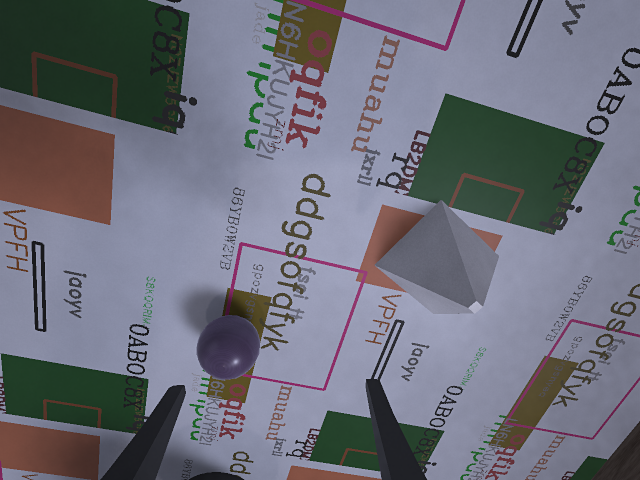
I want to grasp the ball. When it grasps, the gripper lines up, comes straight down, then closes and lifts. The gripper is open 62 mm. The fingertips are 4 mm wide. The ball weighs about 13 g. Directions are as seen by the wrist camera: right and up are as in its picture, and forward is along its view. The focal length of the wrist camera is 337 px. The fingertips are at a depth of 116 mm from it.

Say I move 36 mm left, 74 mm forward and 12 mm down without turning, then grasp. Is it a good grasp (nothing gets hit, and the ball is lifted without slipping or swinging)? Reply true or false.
true
